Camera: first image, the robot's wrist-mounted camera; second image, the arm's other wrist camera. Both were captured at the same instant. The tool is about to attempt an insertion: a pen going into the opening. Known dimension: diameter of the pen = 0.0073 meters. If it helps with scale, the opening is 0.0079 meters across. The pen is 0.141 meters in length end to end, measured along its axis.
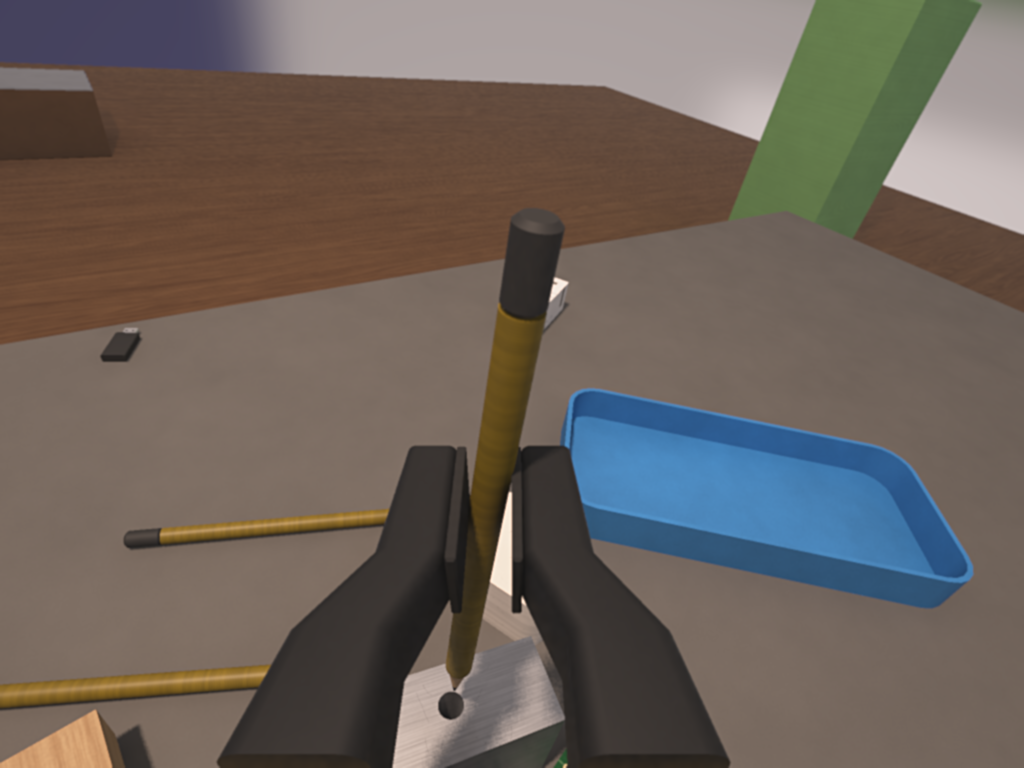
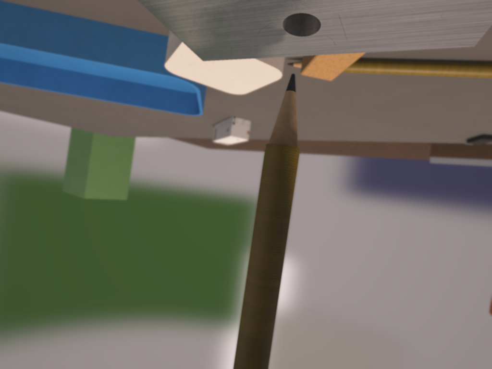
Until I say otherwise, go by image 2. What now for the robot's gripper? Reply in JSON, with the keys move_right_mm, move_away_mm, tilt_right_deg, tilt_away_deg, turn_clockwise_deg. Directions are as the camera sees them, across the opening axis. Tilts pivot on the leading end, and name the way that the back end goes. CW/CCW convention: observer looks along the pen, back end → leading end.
{"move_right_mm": 0.2, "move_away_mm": -0.1, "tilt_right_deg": 0, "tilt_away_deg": 0, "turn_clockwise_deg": 0}
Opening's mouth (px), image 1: (451, 705)
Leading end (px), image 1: (454, 689)
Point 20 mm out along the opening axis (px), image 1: (456, 674)
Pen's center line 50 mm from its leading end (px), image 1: (471, 595)
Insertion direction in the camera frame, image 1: [-0.14, 0.78, 0.61]
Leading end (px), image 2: (293, 74)
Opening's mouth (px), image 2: (301, 25)
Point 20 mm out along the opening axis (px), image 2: (287, 120)
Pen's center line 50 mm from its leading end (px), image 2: (259, 310)
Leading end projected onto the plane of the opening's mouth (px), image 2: (300, 25)
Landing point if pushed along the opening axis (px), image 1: (451, 704)
